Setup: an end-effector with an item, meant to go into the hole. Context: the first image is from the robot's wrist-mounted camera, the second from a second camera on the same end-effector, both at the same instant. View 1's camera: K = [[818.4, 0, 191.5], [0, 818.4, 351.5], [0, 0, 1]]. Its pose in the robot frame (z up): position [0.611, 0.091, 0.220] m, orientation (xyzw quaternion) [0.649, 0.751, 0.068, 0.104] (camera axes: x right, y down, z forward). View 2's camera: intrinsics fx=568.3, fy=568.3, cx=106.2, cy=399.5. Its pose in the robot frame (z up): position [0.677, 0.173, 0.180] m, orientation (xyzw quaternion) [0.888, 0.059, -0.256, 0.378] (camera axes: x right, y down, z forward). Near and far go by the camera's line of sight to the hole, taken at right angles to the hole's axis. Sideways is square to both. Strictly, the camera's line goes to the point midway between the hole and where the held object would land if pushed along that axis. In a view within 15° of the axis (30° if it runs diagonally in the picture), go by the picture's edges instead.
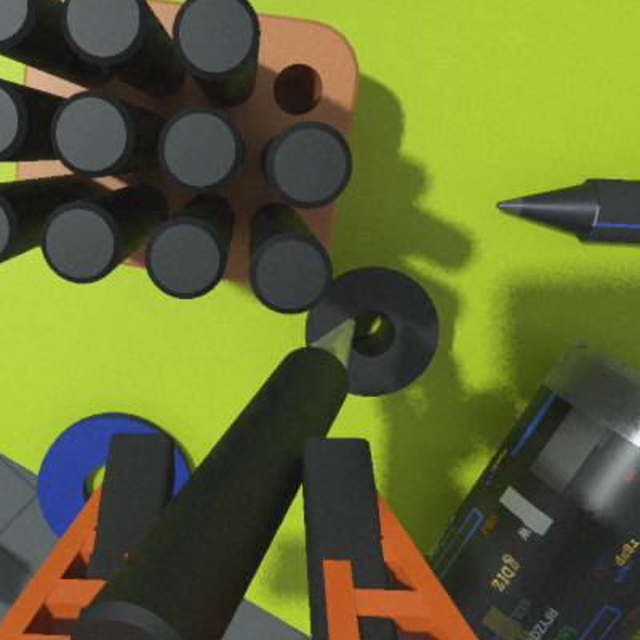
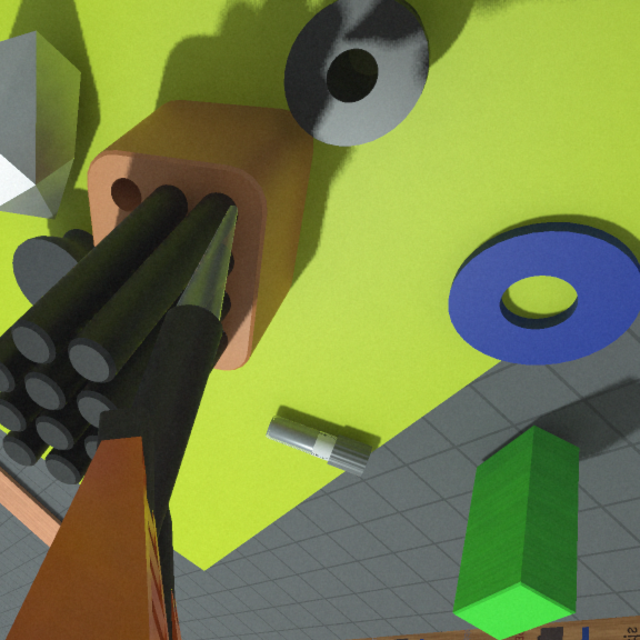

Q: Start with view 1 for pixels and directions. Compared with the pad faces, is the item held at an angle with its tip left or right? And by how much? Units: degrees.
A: 17° right

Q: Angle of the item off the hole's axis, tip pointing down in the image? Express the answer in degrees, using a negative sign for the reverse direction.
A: -5

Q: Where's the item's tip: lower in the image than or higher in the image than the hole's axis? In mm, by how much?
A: 44 mm lower

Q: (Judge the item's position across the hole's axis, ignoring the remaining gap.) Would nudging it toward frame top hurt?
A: No

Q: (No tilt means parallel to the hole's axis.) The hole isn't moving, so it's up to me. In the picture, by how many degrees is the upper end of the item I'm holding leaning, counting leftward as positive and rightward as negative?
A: 17°

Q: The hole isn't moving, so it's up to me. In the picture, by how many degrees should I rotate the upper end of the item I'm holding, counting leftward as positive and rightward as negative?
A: -17°
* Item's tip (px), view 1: [350, 323]
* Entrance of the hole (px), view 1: [297, 89]
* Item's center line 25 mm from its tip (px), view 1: [321, 367]
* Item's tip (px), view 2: [233, 208]
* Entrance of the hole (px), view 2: [126, 195]
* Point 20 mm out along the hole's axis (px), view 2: [90, 227]
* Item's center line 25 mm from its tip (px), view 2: [202, 298]
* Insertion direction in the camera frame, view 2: [0.50, -0.64, 0.58]
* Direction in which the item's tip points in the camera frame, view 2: [0.34, -0.84, 0.42]
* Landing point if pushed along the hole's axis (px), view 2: [274, 159]
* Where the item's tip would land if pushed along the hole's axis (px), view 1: [335, 298]

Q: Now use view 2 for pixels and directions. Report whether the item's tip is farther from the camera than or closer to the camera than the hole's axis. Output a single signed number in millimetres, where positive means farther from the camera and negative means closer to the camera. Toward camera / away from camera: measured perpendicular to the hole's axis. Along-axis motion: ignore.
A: -39

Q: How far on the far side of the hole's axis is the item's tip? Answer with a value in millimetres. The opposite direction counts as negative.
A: -39

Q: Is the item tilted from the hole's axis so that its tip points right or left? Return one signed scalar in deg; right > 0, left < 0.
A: -16

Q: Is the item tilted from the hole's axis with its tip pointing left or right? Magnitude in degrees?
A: 16° left
